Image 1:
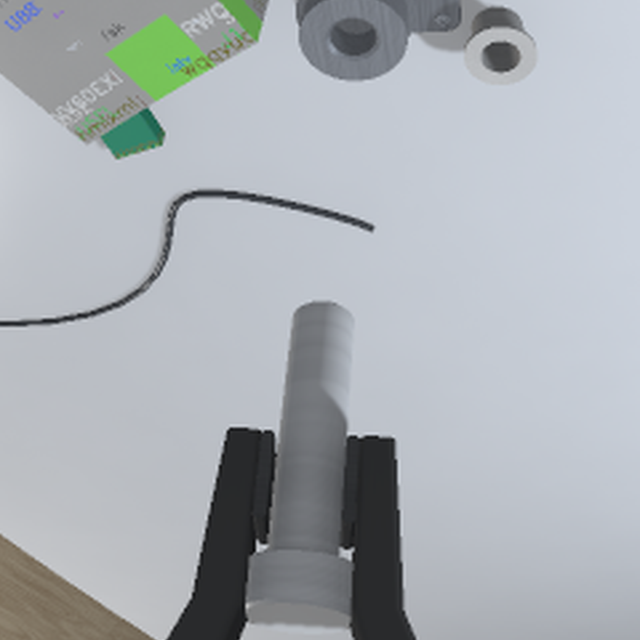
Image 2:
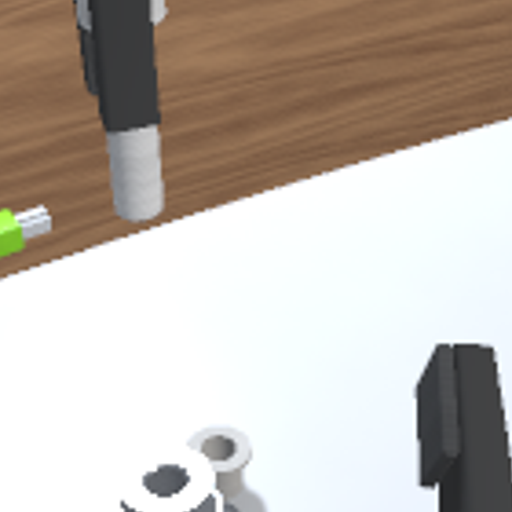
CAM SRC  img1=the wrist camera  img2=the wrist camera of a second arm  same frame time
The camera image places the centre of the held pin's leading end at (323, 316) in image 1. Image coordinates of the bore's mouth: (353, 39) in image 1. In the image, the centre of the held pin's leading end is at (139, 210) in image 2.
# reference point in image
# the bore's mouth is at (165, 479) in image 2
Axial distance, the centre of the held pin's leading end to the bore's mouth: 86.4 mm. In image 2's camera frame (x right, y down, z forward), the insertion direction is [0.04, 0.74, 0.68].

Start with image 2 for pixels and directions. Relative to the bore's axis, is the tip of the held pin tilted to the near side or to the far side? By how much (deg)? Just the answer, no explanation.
0°

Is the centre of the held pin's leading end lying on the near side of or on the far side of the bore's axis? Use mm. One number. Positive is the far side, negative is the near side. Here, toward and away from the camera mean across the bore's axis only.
0

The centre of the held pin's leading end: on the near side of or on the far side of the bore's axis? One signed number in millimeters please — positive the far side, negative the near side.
0
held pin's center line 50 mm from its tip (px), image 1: (299, 593)
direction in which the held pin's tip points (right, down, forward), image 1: [0.04, -0.91, 0.41]
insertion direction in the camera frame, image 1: [0.04, -0.91, 0.41]
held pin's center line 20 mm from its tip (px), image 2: (132, 131)
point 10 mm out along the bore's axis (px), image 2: (163, 453)
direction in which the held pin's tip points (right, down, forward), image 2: [0.04, 0.73, 0.68]
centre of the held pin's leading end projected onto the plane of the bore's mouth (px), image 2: (166, 479)
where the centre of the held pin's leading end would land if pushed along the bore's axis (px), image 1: (352, 39)
